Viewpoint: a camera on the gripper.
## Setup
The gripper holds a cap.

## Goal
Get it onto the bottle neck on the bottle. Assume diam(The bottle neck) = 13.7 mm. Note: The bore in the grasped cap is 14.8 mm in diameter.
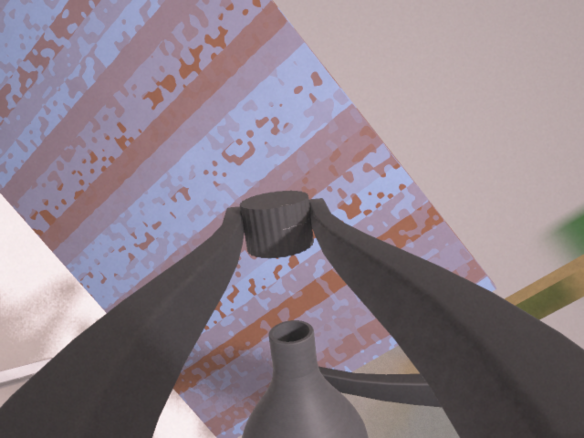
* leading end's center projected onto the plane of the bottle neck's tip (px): (290, 328)
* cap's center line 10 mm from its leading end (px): (275, 212)
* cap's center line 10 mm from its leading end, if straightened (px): (276, 212)
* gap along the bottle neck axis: 26.9 mm
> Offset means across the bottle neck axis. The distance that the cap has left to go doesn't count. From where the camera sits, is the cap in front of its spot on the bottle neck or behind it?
behind
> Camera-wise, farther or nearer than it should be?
Farther
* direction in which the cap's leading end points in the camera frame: [0.13, 0.95, 0.29]
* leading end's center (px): (280, 245)
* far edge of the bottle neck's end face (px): (289, 320)
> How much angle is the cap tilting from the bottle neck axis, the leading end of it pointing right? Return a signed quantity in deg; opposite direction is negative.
+1
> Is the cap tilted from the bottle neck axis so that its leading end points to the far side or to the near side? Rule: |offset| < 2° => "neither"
neither
